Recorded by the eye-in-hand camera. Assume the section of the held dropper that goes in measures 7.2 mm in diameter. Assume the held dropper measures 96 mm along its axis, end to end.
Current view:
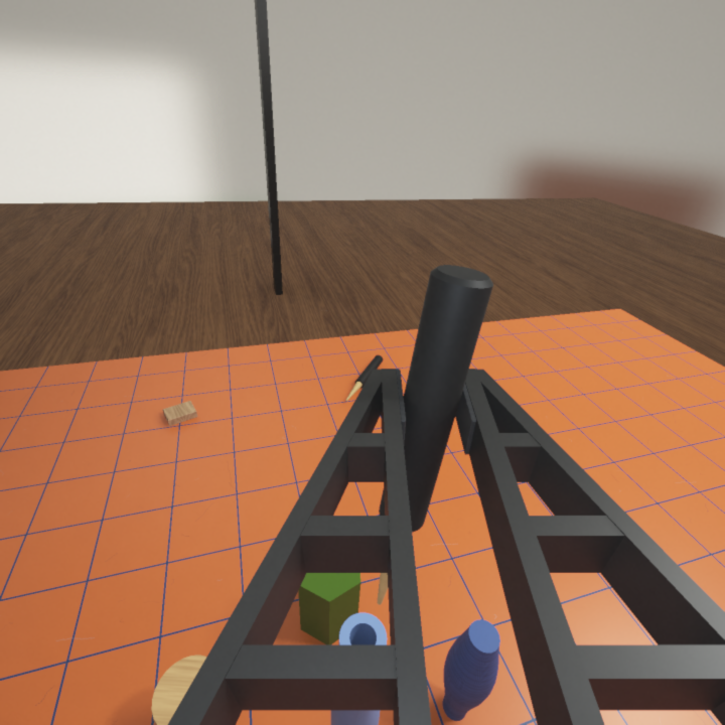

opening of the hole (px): (363, 637)
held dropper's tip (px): (379, 602)
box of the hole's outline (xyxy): [349, 623, 376, 652]
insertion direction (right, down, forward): [-0.05, 0.84, 0.54]
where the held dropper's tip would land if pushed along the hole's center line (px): (374, 641)
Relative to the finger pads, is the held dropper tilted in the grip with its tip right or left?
left
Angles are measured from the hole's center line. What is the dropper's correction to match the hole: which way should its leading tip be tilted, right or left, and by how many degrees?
Right, 4 degrees
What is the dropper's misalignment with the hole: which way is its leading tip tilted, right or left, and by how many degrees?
Left, 4 degrees
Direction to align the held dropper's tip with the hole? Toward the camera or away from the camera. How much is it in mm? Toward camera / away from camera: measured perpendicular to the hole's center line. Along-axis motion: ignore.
0.5 mm away
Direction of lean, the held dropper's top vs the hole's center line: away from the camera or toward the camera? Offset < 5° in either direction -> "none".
away
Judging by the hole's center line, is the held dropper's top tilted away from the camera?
yes
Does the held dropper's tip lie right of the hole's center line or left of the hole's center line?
right
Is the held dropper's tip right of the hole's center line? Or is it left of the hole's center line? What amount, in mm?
3.5 mm right
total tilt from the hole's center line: 8°
